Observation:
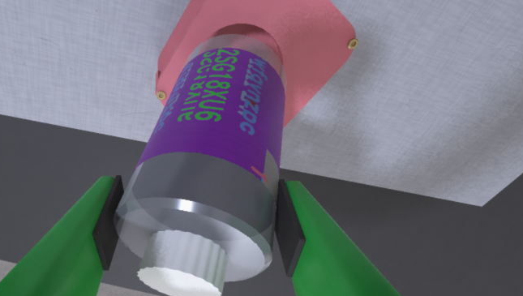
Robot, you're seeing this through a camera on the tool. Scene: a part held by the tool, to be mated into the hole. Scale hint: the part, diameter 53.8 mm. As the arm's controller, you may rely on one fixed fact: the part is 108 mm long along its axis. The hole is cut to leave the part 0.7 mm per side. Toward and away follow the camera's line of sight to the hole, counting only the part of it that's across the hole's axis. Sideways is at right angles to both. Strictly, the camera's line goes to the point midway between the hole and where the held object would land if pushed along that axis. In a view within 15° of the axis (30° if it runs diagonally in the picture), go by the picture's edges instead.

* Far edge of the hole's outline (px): [256, 114]
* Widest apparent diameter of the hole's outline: 103 px
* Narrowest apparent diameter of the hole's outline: 90 px

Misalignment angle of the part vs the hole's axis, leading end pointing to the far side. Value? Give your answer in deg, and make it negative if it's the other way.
-1.1

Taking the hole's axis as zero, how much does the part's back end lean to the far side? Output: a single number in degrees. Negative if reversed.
1.1
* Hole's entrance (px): [235, 78]
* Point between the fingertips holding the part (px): [198, 195]

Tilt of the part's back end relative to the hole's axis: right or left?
Left
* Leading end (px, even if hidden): [232, 85]
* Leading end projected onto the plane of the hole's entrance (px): [226, 74]

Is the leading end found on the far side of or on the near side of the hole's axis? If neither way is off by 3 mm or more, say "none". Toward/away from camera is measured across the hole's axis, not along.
Near side

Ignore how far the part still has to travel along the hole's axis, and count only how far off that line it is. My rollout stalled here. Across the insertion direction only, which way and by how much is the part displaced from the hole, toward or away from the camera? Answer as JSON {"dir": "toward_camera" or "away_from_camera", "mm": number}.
{"dir": "toward_camera", "mm": 5}
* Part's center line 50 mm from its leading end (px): [214, 153]
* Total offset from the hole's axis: 6 mm
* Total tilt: 23.2°
